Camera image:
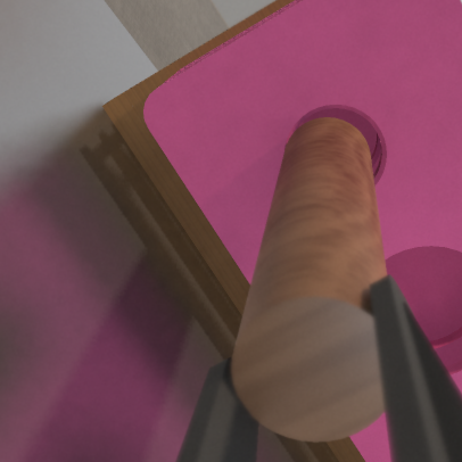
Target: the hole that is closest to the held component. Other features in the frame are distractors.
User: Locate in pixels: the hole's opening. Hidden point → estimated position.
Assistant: (335, 155)

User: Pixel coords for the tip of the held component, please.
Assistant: (327, 160)

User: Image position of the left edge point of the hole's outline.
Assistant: (288, 155)

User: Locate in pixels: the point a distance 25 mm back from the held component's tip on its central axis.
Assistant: (325, 184)

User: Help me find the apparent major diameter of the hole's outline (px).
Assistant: 94

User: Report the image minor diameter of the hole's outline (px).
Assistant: 91

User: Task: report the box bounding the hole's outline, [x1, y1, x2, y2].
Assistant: [289, 109, 382, 200]

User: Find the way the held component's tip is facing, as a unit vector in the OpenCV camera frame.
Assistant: [0.03, -0.37, 0.93]

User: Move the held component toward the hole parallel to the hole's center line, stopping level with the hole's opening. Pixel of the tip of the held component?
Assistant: (327, 159)

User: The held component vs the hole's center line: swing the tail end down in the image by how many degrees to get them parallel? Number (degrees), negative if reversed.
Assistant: -1

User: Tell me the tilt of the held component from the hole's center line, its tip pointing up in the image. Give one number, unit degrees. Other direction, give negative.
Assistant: 1

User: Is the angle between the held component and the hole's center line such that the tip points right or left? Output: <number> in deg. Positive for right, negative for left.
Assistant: 1

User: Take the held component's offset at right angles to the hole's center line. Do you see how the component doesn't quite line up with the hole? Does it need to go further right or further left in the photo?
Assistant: It needs to go further right.

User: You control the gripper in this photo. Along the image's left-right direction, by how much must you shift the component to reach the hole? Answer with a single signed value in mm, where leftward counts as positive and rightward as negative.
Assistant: -2.6 mm

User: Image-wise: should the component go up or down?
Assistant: Up
